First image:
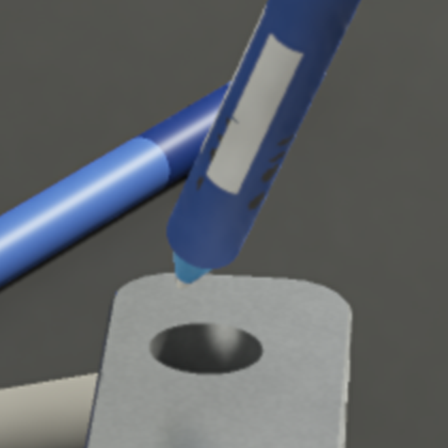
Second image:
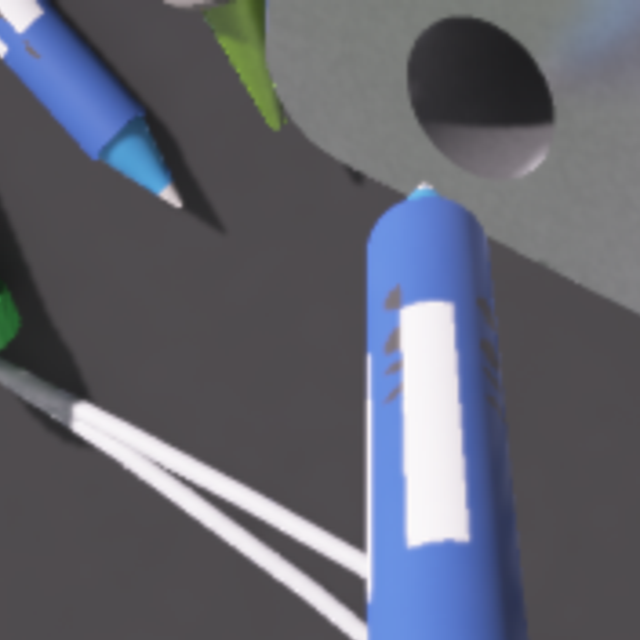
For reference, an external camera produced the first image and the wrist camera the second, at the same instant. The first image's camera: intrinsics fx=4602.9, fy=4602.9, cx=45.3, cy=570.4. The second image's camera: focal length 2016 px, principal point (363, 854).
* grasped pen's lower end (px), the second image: (424, 188)

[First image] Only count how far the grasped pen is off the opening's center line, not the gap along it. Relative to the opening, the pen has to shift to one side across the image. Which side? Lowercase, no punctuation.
right
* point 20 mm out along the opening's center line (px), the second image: (332, 238)
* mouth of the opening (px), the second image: (479, 100)
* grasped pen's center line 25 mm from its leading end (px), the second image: (433, 354)
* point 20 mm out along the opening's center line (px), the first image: (211, 186)

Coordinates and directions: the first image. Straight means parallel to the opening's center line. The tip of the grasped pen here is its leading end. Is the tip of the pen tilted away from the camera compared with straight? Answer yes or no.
yes

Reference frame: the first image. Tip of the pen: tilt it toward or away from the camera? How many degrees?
Toward, 32°
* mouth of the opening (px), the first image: (206, 348)
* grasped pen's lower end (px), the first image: (180, 286)
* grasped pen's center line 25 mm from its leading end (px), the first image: (236, 166)

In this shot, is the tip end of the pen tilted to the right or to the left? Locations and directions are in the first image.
It's tilted to the left.

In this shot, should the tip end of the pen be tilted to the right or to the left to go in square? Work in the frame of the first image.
It should be tilted to the right.
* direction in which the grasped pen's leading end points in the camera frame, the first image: [-0.21, 0.46, 0.86]
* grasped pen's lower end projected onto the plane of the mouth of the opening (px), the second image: (478, 137)
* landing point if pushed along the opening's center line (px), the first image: (178, 348)

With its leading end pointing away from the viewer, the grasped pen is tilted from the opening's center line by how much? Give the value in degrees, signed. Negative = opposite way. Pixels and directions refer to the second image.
29

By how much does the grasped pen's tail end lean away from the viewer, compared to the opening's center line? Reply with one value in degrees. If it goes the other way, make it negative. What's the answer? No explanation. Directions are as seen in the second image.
-29
